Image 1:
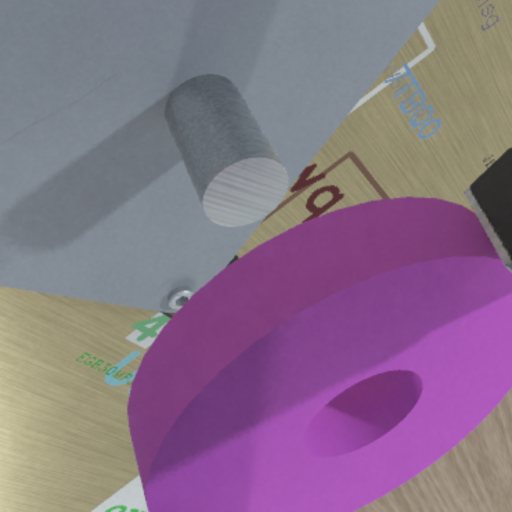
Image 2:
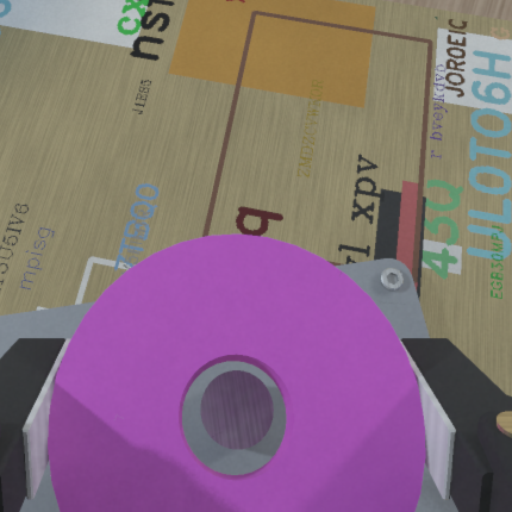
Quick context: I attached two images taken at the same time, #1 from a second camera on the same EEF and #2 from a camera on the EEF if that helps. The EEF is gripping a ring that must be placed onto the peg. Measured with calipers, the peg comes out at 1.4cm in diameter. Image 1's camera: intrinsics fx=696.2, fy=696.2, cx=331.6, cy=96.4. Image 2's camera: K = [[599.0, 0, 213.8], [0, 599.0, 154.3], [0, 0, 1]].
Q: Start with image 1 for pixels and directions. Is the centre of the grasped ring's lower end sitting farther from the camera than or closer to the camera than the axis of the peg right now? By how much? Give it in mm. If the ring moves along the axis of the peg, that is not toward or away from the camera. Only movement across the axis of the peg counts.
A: Closer, 2.2 mm
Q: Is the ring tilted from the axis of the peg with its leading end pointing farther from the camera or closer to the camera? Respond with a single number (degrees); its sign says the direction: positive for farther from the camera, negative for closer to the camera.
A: 0
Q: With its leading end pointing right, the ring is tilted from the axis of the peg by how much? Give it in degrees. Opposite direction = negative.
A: 0
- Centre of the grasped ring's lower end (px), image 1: x=330, y=348
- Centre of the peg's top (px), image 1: x=246, y=193
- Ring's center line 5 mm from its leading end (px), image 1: x=348, y=383
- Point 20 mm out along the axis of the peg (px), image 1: x=295, y=290
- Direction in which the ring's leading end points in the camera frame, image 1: [-0.42, -0.55, 0.72]
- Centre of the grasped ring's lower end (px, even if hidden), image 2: x=234, y=416
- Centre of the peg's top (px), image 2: x=237, y=409
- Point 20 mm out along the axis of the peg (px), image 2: x=241, y=405
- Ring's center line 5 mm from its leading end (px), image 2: x=235, y=415
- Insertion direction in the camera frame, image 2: [0.00, 0.41, 0.91]
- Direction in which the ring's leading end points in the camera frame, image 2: [0.00, 0.41, 0.91]
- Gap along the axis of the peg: 31.3 mm
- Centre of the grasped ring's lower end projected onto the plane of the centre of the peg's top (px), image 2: x=229, y=418
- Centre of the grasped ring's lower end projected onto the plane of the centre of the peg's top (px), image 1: x=246, y=182
